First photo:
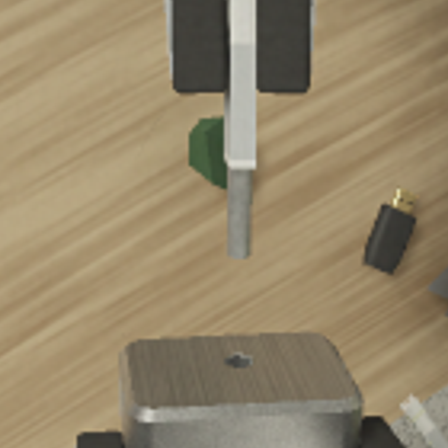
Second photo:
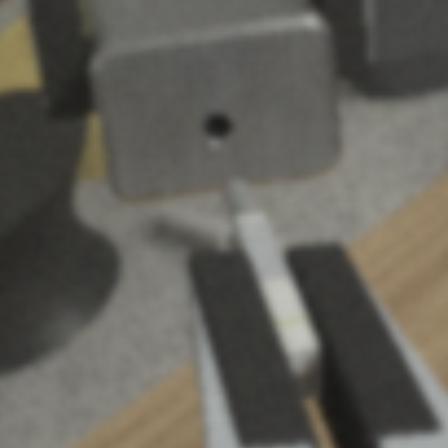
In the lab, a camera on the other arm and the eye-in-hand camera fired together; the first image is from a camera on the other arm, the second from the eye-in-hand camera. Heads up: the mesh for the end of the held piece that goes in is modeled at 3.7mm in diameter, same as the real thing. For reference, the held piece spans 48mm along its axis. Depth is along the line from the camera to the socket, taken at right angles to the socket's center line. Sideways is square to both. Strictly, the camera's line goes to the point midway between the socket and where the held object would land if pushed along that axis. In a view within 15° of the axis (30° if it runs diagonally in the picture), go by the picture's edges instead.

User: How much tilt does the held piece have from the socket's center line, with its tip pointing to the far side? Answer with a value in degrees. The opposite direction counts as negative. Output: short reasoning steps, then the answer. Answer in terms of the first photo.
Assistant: If it were straight, the held piece would be seen about 69° from end-on
It's seen about 69° from end-on
Its rear end leans 69 - 69 = 0°
Answer: 0

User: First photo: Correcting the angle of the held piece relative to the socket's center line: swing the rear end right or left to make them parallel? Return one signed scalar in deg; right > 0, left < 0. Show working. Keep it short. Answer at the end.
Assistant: Tip at (238, 254)
30 mm back along its center line: (239, 58)
If it were straight, that would be at (239, 58)
The difference has a component of 0.1 px right
At about 7.18 px/mm, that's 0.1 / 7.18 = 0.0 mm
Its rear end leans asin(0.0 / 30) = 0° that way
Answer: 0

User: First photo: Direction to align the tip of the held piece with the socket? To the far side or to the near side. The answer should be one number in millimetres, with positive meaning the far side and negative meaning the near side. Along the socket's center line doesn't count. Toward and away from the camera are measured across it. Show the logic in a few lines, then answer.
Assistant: The first photo: tip at (238, 254), socket at (238, 360)
The second photo: tip at (235, 192), socket at (218, 127)
Let g be the gap along the axis, d the offset away from the first photo's camera, and s the offset to the right in the first photo
s ≈ -0.4 mm
In the first photo it looks 16.0 mm out along the axis: 0.89 g + 0.46 d = 16.0
In the second photo it looks 9.1 mm out along the axis: 0.36 g + 0.85 d - 0.39 s = 9.1
Solving: g = 16.1 mm, d = 3.7 mm
Answer: -3.7
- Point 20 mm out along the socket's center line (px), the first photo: (241, 239)
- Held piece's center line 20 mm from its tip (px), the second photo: (259, 255)
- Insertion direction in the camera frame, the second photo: [-0.03, -0.47, 0.88]
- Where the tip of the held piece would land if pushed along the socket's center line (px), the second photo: (219, 150)
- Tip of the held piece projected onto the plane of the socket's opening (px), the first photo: (236, 350)
